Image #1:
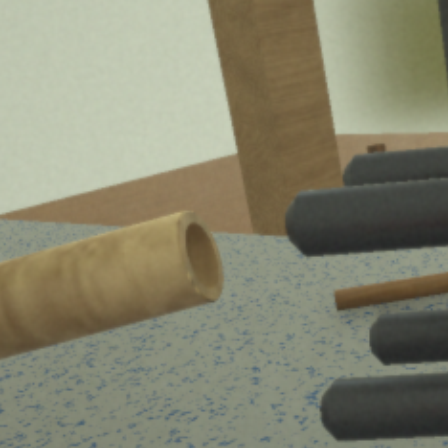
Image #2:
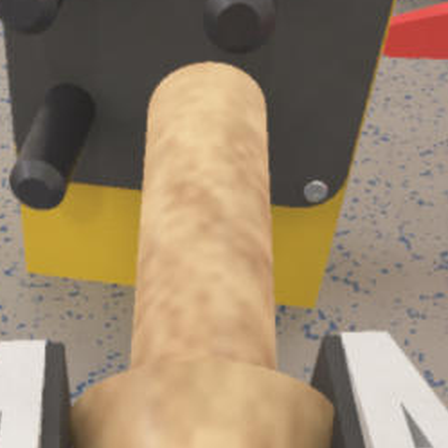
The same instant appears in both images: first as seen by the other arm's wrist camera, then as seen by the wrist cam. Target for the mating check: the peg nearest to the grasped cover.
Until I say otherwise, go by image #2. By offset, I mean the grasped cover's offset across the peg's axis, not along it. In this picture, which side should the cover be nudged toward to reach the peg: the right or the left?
It should be nudged toward the right.
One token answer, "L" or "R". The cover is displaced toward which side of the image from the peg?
L
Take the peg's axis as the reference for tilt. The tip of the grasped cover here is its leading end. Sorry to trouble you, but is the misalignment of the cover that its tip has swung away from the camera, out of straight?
No
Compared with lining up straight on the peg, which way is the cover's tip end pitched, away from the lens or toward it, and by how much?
Toward the lens, 9°
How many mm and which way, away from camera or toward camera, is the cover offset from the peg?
4.2 mm away from the camera.
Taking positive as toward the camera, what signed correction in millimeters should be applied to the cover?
+4.2 mm
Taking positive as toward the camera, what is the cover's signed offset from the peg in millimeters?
-4.2 mm
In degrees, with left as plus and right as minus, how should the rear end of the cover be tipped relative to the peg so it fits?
+7°
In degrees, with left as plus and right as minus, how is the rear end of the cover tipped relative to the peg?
-7°
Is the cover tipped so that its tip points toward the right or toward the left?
Its tip points toward the left.
